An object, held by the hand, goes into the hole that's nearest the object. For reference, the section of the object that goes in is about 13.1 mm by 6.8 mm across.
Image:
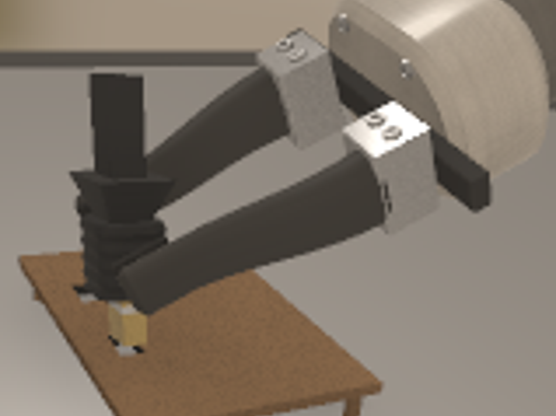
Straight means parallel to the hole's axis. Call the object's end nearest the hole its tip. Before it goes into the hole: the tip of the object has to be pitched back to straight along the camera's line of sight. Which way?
Away from the lens
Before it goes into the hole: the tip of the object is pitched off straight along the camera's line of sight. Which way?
Toward the lens
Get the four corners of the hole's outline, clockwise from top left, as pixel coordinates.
(106, 335), (129, 332), (145, 352), (121, 355)
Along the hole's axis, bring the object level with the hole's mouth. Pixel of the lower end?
(128, 347)
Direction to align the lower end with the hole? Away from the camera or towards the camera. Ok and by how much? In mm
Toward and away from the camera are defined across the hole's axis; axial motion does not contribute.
Can't tell exactly from this view: somewhere between 4.0 mm towards and 5.0 mm away. A closer look or another angle would help.
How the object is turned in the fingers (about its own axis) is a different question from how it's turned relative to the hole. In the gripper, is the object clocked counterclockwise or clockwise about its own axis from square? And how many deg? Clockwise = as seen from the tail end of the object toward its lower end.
Hard to tell from this view: probably between 31 deg clockwise and 5 deg counterclockwise. A closer look or another angle would help.
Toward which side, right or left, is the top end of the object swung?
left
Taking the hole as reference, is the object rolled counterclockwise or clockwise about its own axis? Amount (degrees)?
Can't tell exactly from this view: somewhere between 6 deg clockwise and 30 deg counterclockwise. A closer look or another angle would help.
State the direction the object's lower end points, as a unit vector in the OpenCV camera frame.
[-0.03, 0.92, 0.38]
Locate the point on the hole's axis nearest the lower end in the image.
(125, 336)
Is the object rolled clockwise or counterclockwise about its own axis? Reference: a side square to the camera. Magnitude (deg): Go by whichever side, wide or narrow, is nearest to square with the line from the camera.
Unclear from this view: somewhere between 6 deg counterclockwise and 42 deg counterclockwise. A closer look or another angle would help.
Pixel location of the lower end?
(128, 339)
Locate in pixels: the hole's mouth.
(125, 343)
